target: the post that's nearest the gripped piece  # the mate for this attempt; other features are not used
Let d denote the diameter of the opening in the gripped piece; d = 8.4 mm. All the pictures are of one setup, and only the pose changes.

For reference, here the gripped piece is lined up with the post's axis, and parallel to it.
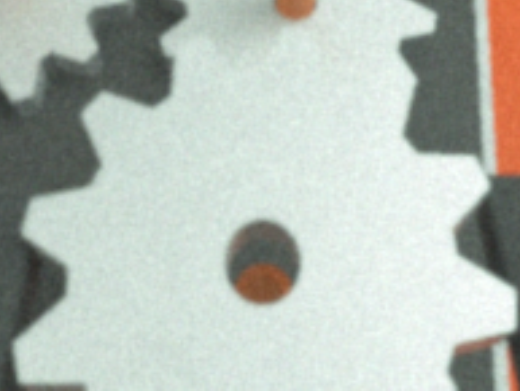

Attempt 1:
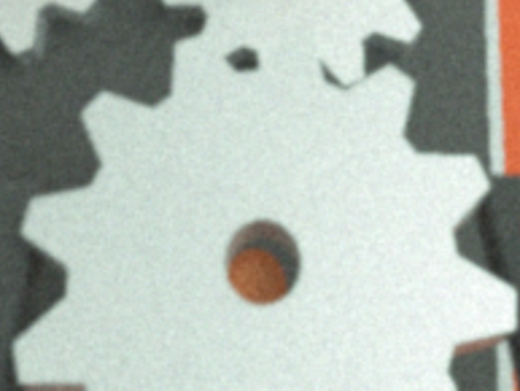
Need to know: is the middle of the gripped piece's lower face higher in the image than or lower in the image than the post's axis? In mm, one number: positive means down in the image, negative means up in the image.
0.0

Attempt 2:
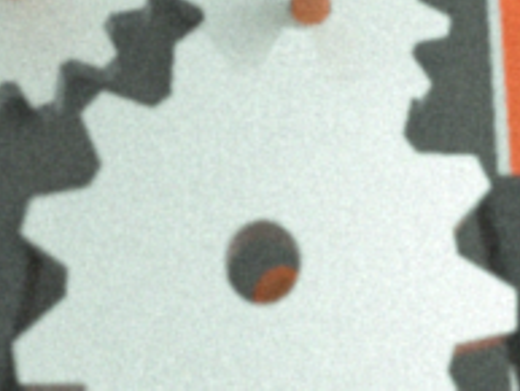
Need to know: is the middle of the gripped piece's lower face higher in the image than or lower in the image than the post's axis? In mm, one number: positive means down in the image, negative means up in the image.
0.3

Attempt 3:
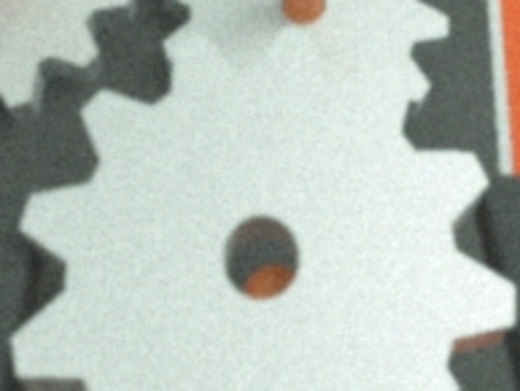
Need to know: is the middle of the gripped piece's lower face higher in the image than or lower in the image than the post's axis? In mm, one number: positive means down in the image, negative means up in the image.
-2.0

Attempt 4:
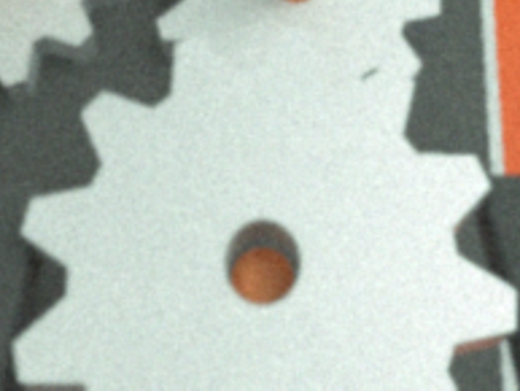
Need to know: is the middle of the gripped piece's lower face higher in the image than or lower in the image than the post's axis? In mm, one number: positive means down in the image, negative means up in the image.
0.0

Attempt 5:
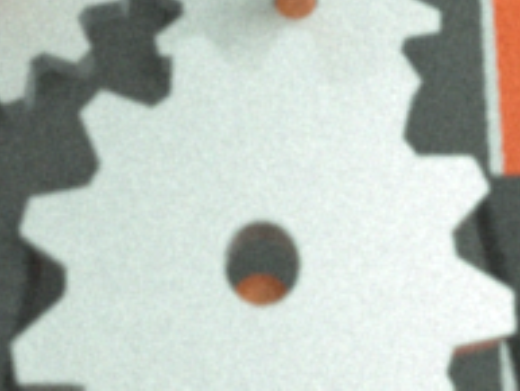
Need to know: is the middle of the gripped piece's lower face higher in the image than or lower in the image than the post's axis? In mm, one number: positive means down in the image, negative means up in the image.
-2.6
